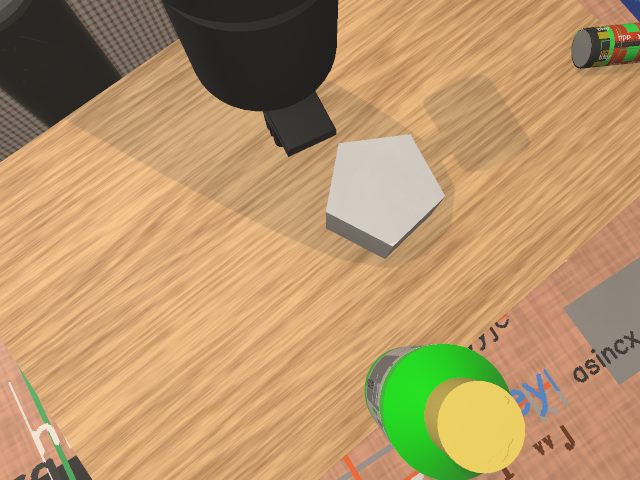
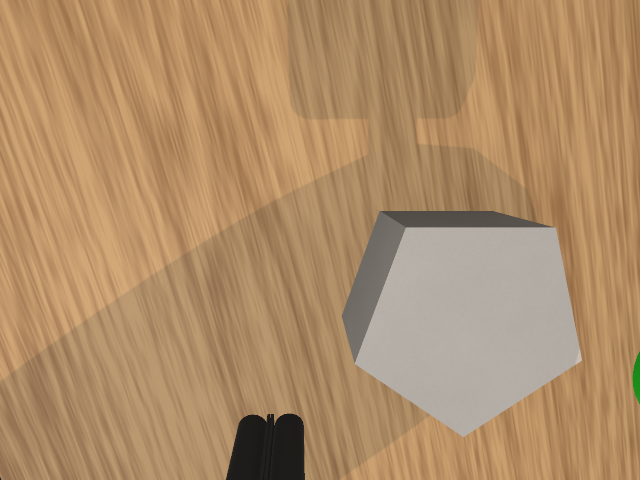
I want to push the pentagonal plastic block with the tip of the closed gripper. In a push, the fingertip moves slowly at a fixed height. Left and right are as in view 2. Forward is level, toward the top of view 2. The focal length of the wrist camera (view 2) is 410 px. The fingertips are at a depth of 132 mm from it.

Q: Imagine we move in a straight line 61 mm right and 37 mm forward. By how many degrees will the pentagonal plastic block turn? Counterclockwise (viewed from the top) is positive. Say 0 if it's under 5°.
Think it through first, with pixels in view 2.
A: The push goes from (271, 432) to (464, 321).
In view 2, it goes mostly right.
The center of mass is at (449, 304). Projected to the push's height, it's at (464, 318).
The push's line passes through the center of mass.
Pushing right, through the center of mass, slides it with almost no turn.
Answer: 0

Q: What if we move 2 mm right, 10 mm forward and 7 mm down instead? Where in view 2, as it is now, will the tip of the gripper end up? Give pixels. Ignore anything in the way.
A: (279, 390)

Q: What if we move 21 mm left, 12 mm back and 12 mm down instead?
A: (213, 443)
